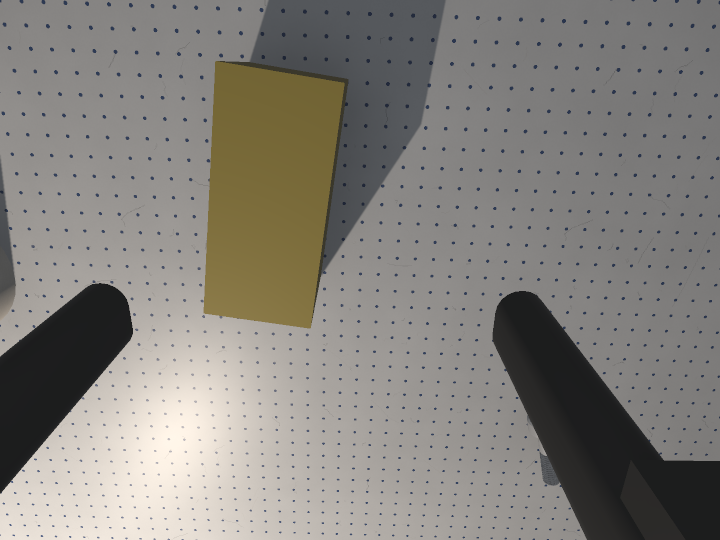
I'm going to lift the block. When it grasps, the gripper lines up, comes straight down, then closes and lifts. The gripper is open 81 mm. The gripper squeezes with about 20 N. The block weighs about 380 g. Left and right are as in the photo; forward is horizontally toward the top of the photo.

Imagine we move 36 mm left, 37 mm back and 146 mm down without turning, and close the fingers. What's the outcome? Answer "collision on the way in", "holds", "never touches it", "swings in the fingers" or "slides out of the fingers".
holds

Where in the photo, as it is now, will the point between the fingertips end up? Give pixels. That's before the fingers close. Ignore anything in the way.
(271, 252)

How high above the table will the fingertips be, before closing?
44 mm

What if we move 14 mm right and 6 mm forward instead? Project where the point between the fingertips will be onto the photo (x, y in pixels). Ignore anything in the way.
(374, 294)

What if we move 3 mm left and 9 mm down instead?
(304, 299)

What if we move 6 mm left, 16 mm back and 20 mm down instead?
(299, 337)

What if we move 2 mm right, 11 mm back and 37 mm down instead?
(330, 294)

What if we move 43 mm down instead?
(325, 251)

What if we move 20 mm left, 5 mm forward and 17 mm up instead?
(198, 335)

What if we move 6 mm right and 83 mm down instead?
(348, 216)

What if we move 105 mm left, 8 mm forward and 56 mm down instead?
(3, 215)
